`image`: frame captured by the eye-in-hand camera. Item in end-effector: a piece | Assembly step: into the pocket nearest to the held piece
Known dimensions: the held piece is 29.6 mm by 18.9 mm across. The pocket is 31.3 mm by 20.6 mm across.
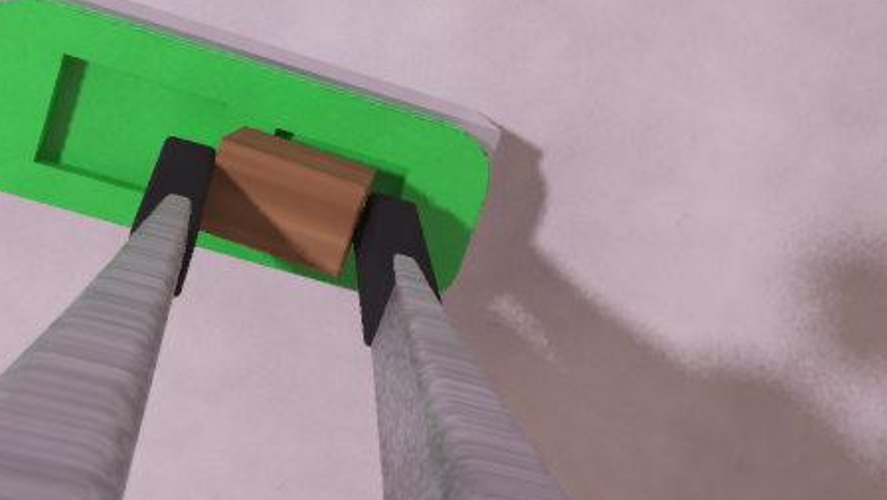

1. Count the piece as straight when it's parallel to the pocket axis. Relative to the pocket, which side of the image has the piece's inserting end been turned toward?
Right
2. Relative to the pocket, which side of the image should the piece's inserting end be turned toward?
Left
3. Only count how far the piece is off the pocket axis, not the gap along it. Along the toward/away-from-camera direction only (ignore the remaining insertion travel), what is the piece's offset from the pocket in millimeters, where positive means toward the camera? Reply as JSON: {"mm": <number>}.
{"mm": 3.4}
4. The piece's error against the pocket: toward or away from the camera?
Toward
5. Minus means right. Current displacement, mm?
6.7 mm
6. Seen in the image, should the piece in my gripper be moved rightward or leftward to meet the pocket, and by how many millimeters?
Rightward, 6.7 mm
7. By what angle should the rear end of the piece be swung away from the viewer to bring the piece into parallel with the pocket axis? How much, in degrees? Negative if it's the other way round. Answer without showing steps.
6
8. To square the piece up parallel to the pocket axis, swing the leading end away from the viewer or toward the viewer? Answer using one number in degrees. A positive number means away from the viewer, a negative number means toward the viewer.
-6
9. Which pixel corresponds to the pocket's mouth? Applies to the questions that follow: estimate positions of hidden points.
(329, 191)
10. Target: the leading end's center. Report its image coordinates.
(298, 188)
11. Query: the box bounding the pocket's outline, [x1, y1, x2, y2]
[248, 127, 410, 253]
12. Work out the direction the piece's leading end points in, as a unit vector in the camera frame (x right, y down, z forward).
[0.11, -0.10, 0.99]
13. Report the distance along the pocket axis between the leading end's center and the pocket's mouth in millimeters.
5.4 mm
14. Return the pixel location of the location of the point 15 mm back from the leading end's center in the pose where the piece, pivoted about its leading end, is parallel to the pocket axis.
(299, 207)
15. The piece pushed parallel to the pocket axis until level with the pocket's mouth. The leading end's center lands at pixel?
(297, 181)
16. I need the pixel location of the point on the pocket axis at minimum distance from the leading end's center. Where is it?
(331, 198)
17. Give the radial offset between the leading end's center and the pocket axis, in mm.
7.5
